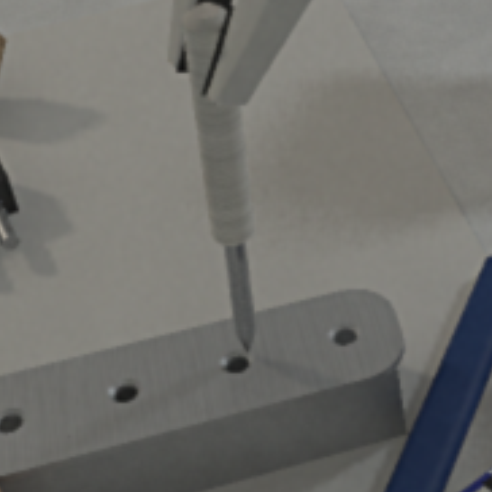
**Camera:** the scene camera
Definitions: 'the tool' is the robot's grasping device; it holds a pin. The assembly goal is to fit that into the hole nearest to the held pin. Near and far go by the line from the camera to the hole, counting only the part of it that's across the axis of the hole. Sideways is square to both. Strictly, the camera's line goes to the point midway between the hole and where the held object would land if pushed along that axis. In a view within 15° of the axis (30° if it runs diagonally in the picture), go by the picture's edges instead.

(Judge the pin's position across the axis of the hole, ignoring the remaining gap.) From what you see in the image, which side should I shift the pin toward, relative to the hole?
The left
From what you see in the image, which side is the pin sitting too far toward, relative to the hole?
The right
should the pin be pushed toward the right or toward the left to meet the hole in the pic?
toward the left
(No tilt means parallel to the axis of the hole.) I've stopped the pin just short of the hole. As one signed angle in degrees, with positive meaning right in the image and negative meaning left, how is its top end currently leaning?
3.5°
